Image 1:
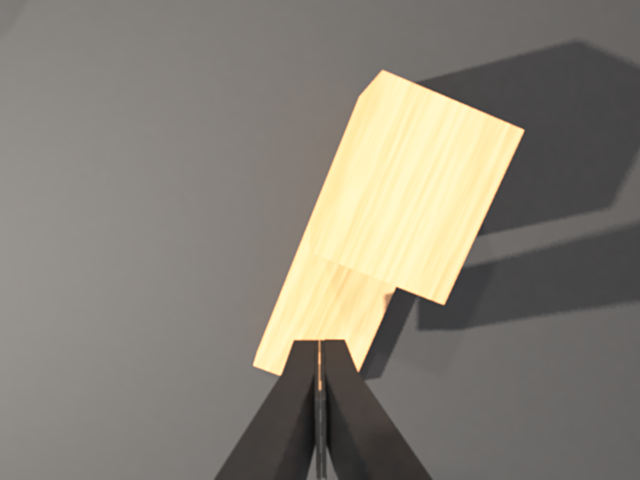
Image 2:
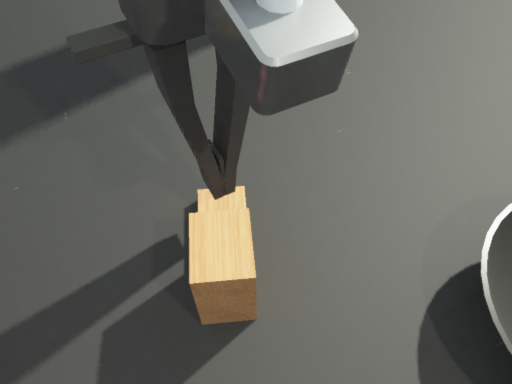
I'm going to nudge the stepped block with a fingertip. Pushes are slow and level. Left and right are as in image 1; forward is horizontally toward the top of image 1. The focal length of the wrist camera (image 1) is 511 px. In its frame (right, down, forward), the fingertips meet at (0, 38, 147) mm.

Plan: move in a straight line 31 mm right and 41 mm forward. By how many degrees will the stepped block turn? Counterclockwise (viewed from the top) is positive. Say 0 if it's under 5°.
23

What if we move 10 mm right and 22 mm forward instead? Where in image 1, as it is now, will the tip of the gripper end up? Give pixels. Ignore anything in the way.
(355, 296)

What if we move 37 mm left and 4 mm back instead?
(189, 385)
